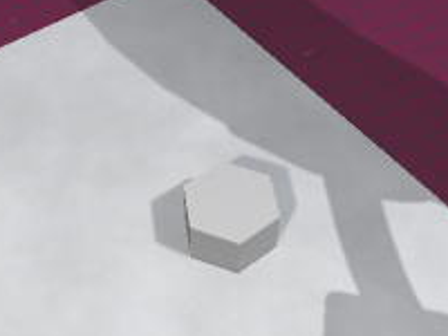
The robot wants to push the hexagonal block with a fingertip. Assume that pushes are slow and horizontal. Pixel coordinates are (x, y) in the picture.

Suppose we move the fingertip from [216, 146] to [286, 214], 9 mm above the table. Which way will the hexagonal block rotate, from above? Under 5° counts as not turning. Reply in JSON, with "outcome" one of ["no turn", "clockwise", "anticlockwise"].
{"outcome": "clockwise"}
